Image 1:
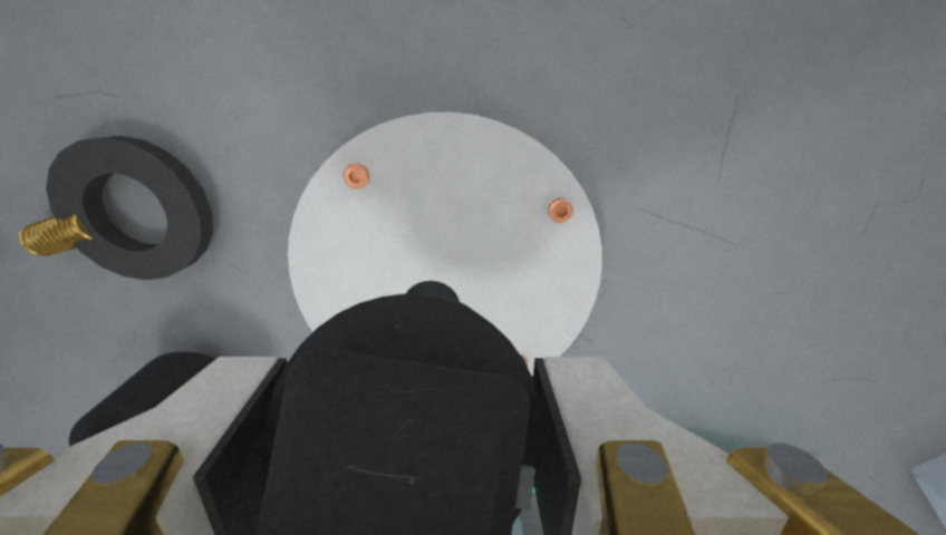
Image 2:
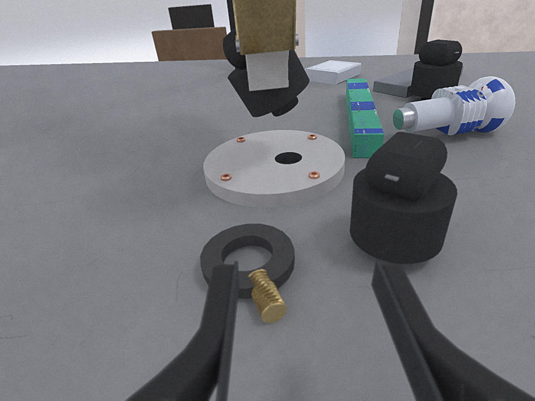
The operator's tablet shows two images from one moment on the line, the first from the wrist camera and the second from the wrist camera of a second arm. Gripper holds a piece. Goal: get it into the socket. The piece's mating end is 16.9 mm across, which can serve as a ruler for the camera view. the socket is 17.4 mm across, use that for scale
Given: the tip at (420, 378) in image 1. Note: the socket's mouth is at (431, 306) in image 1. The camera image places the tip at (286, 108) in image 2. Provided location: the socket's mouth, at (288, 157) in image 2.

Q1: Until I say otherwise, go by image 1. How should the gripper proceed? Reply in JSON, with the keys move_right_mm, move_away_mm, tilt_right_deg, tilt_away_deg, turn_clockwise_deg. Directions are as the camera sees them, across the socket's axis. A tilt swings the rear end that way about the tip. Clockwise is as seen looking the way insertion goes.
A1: {"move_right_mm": 0.0, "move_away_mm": -0.2, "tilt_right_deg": 2, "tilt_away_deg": 26, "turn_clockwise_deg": 0}
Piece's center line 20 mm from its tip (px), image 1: (413, 406)
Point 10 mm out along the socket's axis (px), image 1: (428, 324)
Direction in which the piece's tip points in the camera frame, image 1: [-0.04, 0.07, 1.00]
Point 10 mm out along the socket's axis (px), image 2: (287, 143)
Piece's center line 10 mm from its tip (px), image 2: (277, 93)
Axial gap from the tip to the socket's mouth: 31.8 mm
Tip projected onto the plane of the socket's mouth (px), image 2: (288, 157)
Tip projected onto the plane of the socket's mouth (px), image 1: (431, 307)
